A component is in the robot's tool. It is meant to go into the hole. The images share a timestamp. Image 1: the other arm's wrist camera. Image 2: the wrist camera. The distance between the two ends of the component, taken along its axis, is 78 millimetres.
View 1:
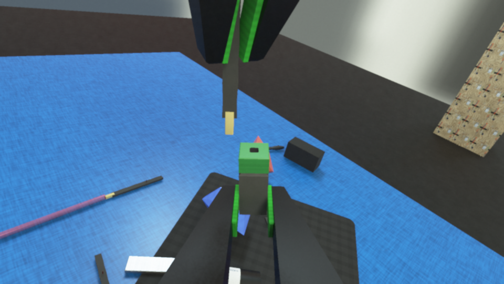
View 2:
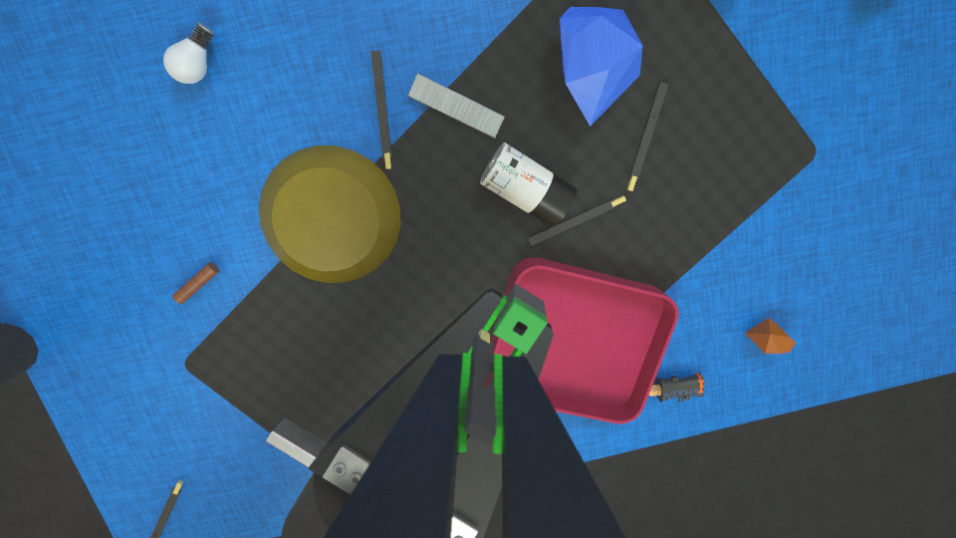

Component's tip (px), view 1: (229, 132)
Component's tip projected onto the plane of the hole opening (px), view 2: (485, 326)
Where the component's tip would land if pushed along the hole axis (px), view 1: (230, 156)
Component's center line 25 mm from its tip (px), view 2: (482, 357)
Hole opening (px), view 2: (520, 328)
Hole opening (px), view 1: (254, 150)
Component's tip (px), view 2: (483, 335)
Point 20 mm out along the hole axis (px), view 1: (254, 113)
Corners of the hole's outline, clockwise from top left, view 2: (518, 320), (528, 326), (522, 336), (512, 330)
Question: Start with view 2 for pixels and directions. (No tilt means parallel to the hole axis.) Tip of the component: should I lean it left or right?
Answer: Right.
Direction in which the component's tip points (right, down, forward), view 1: [-0.06, 0.88, 0.47]
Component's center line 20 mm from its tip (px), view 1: (230, 90)
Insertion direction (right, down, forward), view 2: [0.08, -0.16, 0.98]
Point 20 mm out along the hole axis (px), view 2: (520, 344)
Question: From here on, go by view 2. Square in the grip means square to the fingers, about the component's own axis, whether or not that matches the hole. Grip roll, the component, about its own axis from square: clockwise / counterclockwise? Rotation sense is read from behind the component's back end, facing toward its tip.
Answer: Clockwise
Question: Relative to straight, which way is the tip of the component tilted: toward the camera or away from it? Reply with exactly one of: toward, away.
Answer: away
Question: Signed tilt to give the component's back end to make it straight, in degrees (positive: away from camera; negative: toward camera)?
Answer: +2°
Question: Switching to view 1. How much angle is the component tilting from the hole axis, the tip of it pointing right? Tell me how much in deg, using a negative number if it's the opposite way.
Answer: -3
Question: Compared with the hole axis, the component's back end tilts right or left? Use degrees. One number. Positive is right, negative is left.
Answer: 3
